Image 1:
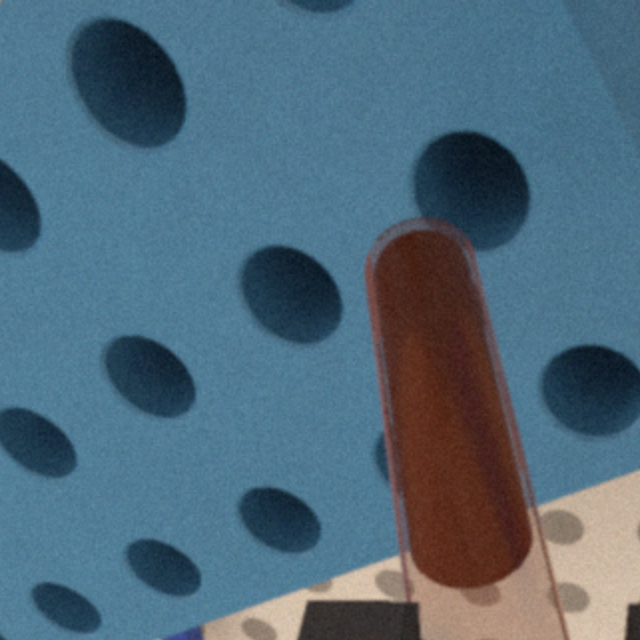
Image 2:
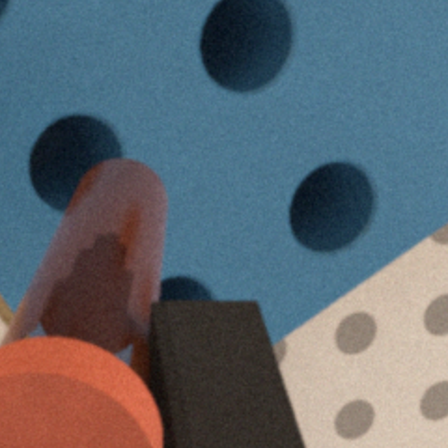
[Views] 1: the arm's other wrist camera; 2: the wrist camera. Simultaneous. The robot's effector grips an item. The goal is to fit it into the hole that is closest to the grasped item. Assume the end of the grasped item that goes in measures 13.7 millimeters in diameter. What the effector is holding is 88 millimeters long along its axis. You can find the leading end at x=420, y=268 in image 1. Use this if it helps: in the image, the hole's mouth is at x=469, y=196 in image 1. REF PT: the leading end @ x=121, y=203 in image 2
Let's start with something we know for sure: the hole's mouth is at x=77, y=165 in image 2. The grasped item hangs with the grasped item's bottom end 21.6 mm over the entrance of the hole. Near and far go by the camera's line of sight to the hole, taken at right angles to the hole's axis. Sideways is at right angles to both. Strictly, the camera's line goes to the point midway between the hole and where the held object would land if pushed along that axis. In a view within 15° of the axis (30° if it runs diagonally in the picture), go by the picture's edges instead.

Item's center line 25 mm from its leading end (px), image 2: x=108, y=247
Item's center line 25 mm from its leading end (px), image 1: x=443, y=392
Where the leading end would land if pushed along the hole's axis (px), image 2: x=81, y=176
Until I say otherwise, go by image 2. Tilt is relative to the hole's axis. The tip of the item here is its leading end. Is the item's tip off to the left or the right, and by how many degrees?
The right, 21°
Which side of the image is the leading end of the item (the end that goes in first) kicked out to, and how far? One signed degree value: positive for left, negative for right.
-21°
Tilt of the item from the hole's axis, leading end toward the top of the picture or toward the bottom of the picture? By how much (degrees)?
1° up
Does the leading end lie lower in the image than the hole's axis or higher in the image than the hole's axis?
Lower
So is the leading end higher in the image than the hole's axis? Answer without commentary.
No
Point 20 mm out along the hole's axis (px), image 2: x=113, y=189
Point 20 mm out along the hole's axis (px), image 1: x=430, y=276
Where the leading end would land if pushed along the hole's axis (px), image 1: x=464, y=181
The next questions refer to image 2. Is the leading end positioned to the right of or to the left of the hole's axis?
Right
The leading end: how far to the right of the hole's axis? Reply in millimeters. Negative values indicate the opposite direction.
1
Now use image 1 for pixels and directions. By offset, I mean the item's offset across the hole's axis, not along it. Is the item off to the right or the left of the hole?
It's off to the left.
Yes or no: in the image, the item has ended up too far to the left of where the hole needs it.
Yes
